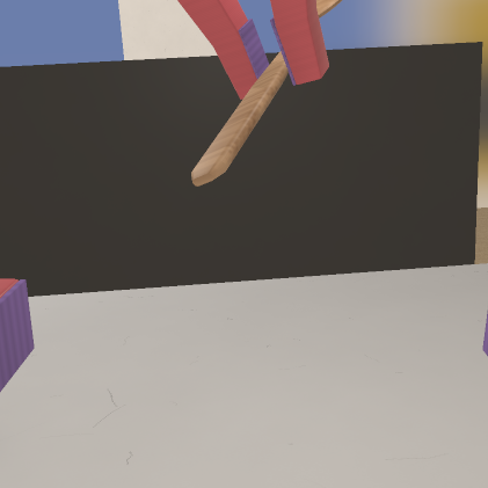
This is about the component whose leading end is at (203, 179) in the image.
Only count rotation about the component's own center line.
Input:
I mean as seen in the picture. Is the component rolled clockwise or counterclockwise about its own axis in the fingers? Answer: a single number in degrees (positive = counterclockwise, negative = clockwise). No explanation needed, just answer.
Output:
+10.3
